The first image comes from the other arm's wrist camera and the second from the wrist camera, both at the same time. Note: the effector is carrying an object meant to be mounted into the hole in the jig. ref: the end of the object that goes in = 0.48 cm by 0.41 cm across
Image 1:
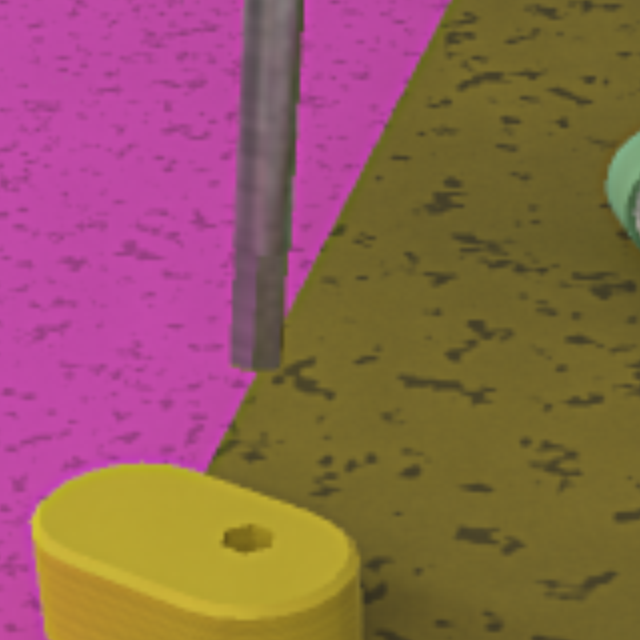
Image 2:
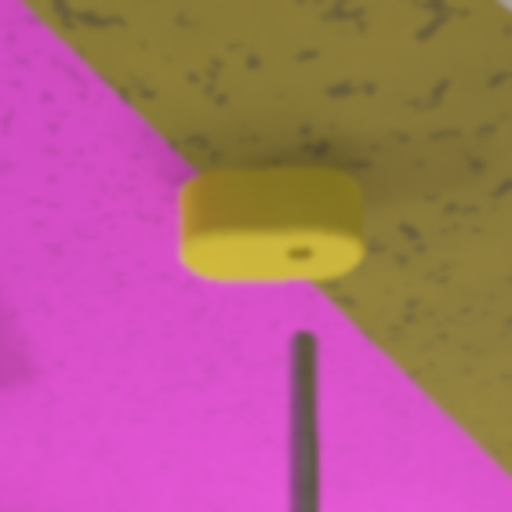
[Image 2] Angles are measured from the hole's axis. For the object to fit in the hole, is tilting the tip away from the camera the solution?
No
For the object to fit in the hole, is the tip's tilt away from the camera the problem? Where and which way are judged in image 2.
Yes
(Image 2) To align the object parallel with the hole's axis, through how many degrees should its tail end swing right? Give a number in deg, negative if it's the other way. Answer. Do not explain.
1
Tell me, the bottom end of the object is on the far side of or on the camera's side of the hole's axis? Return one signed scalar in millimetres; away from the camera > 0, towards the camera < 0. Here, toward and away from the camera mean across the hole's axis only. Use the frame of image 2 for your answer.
-2.6
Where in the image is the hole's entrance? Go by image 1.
[248, 538]
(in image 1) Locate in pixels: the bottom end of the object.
[255, 365]
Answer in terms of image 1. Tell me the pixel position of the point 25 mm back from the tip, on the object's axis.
[271, 61]
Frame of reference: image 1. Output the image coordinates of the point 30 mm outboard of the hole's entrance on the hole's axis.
[225, 215]
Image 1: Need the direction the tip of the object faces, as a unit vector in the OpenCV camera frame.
[-0.11, 0.90, 0.43]
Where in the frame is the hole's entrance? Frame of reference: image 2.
[300, 254]
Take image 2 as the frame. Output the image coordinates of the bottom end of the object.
[302, 337]
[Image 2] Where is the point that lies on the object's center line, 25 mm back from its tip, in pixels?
[303, 477]
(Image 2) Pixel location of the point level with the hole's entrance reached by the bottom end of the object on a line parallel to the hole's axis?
[300, 246]
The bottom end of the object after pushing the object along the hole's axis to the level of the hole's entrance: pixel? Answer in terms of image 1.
[266, 525]
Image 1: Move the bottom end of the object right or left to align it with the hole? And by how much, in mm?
left, 1.6 mm
